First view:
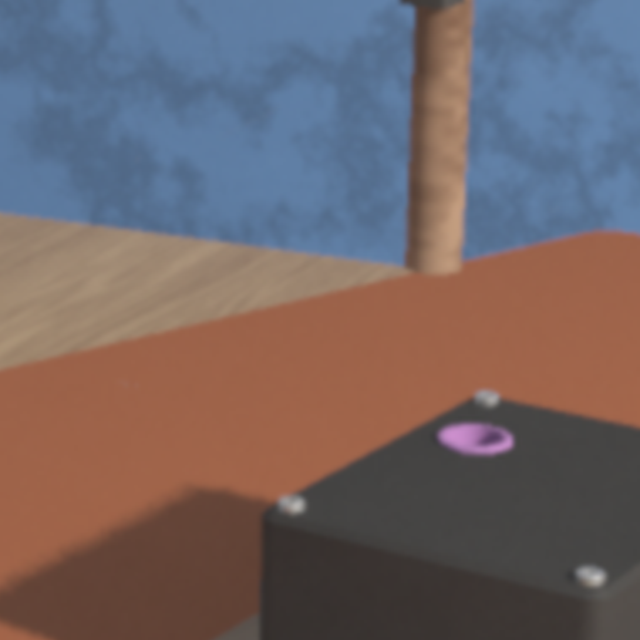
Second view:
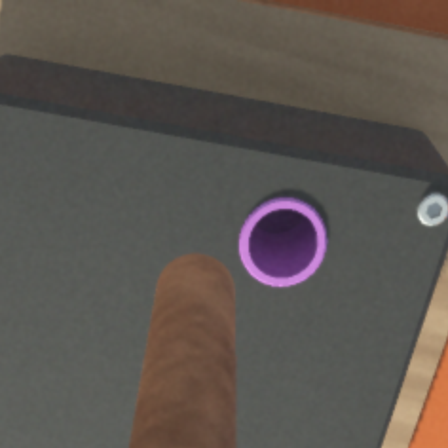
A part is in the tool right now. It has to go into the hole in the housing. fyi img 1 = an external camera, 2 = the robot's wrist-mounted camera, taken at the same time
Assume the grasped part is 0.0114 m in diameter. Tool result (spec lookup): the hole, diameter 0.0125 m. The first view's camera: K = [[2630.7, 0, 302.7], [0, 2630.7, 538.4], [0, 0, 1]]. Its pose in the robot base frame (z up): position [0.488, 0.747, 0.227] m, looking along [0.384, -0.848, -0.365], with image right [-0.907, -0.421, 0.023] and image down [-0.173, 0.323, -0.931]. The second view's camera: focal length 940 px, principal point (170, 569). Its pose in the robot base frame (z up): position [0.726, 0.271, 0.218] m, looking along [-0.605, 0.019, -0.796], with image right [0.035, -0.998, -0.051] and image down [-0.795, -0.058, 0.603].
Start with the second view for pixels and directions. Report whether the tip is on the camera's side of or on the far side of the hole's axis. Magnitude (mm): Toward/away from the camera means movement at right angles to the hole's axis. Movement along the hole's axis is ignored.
Camera's side, 7 mm

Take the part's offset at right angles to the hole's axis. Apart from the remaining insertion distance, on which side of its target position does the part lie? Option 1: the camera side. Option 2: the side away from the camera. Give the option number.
1

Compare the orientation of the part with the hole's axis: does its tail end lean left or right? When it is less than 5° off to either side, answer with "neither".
neither
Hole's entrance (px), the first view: (474, 436)
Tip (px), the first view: (432, 266)
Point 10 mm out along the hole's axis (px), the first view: (477, 390)
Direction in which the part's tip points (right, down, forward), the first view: [-0.02, 0.93, 0.37]
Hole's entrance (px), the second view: (283, 244)
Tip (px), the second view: (195, 293)
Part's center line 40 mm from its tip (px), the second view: (184, 427)
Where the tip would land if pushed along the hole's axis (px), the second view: (202, 210)
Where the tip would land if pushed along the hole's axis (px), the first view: (425, 453)

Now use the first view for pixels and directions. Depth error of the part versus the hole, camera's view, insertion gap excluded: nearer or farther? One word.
nearer

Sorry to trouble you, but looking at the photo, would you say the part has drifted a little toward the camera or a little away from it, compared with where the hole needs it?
toward
